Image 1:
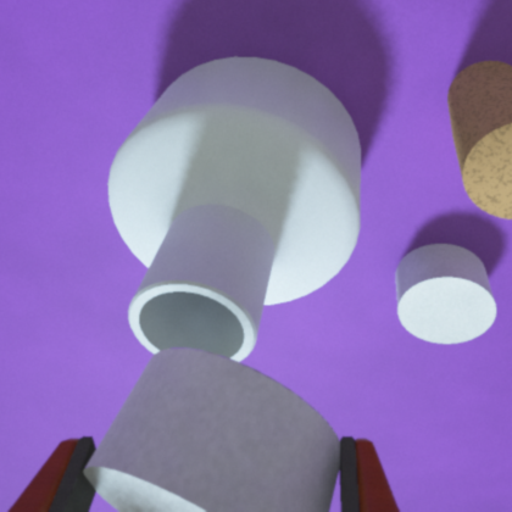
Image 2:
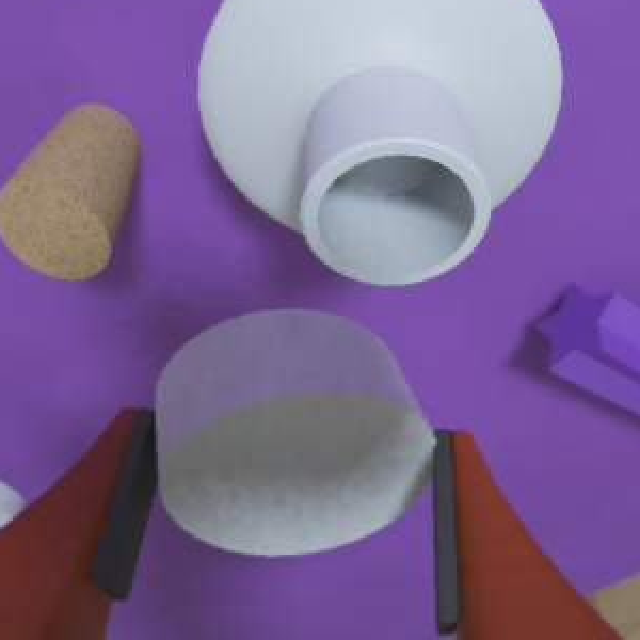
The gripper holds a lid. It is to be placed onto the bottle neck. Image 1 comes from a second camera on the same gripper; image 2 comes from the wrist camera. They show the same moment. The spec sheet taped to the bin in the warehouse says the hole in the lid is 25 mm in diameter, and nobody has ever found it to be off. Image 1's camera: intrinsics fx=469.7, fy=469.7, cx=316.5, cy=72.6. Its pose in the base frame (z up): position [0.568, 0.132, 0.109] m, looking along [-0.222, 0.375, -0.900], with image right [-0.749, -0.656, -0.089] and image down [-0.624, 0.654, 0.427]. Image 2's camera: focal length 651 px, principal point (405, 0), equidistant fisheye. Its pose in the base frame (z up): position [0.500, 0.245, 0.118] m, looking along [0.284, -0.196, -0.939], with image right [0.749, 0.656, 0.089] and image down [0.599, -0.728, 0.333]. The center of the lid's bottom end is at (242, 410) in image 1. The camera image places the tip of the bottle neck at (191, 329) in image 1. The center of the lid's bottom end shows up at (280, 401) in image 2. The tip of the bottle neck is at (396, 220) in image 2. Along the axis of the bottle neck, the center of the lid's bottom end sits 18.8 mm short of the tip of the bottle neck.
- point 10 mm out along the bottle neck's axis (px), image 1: (171, 385)
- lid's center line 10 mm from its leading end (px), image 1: (203, 504)
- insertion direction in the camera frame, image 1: [0.09, -0.43, 0.90]
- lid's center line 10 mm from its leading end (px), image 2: (297, 466)
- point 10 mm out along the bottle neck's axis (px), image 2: (403, 274)
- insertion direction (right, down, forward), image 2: [-0.09, -0.33, 0.94]
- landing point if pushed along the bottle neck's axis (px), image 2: (287, 289)
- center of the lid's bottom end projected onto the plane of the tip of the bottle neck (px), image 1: (268, 290)
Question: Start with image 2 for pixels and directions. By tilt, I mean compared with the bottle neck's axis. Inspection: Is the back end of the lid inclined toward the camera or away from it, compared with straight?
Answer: The back end is inclined 8.6° toward the camera.
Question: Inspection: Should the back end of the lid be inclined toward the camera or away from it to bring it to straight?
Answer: The back end should be inclined 8.6° away from the camera.
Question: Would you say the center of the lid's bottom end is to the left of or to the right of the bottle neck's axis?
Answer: left
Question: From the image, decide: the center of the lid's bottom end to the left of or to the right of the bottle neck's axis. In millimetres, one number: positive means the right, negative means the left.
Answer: -14.1
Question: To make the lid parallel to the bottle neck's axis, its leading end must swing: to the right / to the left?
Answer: right
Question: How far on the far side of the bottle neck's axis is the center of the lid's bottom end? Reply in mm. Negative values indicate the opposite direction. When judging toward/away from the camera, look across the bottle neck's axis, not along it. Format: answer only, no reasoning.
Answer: 12.3
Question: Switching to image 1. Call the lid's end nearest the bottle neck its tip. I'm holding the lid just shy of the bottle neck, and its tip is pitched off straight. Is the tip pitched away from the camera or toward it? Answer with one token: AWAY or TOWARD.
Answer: TOWARD
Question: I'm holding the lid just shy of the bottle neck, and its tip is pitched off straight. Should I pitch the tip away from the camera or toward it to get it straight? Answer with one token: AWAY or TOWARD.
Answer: AWAY
